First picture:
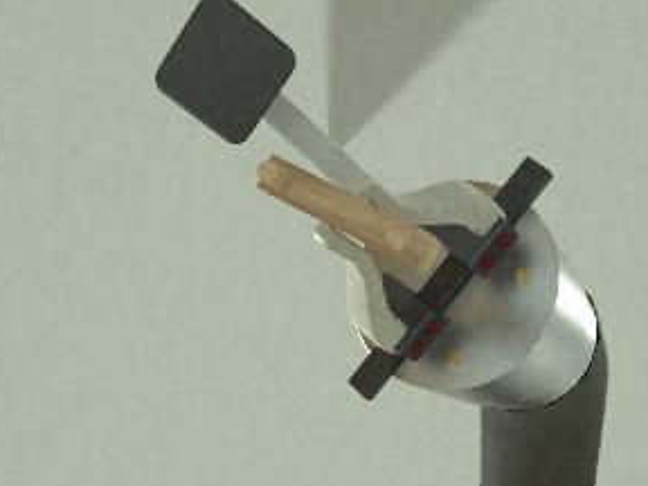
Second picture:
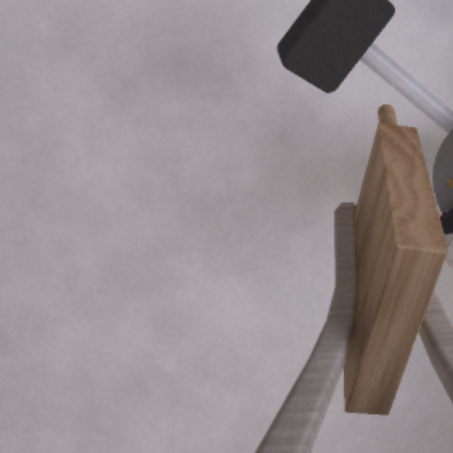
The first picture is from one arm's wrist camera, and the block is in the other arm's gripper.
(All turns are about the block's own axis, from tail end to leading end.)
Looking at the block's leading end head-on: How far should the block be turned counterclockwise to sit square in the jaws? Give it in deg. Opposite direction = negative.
-11
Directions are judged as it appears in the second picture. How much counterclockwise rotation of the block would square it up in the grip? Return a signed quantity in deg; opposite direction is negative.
11
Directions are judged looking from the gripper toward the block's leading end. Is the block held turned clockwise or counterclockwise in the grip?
Clockwise
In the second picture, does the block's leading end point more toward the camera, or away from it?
Away
